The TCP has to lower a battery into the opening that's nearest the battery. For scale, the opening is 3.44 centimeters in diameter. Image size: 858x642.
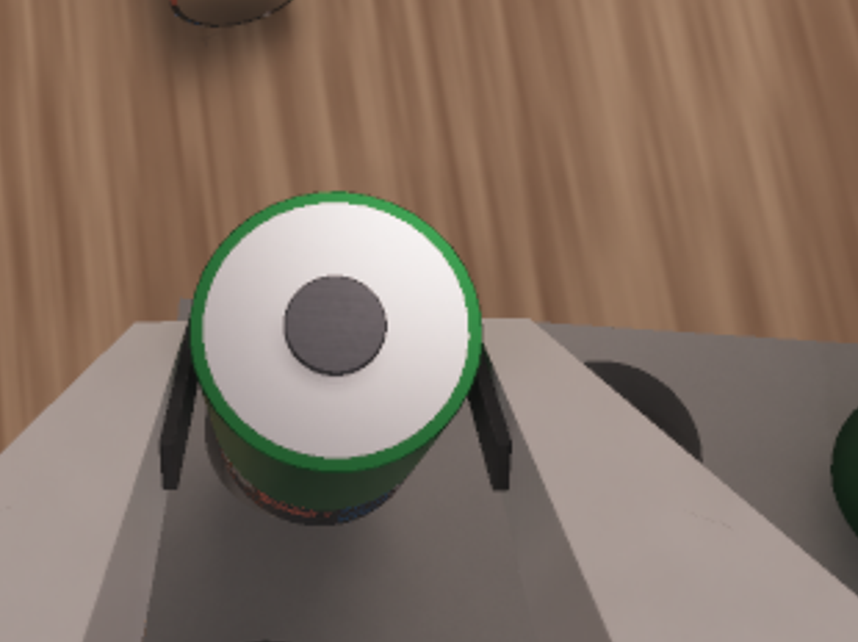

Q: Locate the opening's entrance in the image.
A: [295, 427]

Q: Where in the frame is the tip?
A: [318, 425]

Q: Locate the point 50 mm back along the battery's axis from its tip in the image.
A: [330, 350]

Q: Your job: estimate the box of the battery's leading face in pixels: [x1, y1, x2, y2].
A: [217, 328, 419, 526]

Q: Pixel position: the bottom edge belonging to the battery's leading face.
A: [320, 526]

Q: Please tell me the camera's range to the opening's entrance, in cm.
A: 21.7 cm

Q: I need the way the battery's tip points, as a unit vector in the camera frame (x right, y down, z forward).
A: [0.07, 0.25, 0.97]

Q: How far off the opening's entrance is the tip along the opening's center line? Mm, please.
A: Unclear when looking along the axis: roughly 24 to 47 mm. A side view would settle it.

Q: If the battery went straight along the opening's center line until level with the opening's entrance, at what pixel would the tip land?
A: [318, 448]

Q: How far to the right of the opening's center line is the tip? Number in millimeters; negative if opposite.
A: 4

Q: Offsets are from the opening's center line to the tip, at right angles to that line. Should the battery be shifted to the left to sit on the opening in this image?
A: Yes

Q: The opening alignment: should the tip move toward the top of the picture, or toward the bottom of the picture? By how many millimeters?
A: Up, 4 mm

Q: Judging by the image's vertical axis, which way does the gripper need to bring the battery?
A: Up

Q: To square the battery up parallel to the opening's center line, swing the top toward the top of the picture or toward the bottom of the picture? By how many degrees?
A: Down, 1°

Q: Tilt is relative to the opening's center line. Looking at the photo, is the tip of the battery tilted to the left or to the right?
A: To the left.
